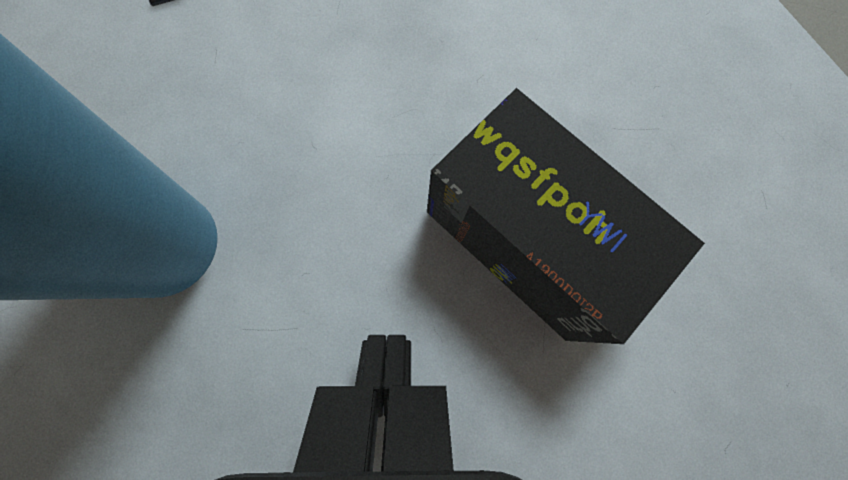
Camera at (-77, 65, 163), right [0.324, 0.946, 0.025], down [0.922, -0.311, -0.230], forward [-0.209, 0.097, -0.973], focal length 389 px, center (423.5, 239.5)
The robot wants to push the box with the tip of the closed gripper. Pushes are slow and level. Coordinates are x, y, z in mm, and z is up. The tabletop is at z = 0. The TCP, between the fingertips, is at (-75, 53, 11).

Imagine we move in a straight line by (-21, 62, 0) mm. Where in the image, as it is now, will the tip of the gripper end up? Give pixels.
(518, 245)

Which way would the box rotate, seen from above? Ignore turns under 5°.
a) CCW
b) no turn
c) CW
b

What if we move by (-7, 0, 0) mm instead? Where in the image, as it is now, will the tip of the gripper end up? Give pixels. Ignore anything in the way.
(381, 330)

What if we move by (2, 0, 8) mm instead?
(387, 354)

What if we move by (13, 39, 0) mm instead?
(497, 347)

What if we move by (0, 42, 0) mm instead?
(492, 311)
